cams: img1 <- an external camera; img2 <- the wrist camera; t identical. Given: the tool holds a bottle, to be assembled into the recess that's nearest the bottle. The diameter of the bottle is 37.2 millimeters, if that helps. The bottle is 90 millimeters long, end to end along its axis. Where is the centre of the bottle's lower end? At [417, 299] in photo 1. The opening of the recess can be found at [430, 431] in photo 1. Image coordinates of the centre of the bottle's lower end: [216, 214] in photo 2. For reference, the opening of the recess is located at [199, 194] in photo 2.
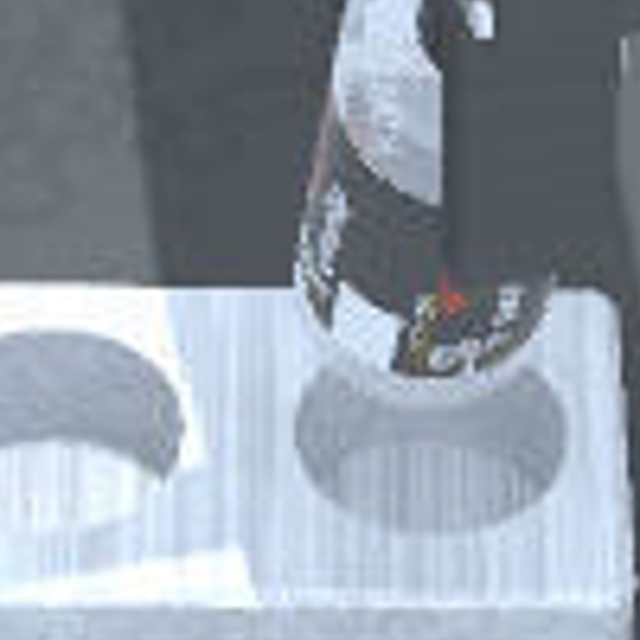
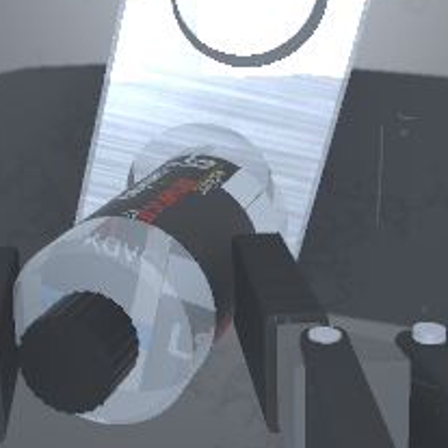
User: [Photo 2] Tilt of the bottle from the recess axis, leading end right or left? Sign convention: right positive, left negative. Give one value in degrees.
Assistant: 17
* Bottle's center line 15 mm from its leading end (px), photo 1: [429, 252]
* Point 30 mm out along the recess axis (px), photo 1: [438, 293]
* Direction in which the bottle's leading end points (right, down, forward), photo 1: [-0.08, 0.42, 0.90]
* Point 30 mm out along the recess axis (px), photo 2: [197, 227]
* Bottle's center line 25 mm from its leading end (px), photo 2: [185, 245]
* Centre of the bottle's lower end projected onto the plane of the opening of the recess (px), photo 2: [216, 188]
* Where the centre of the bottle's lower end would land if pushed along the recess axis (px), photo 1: [412, 409]
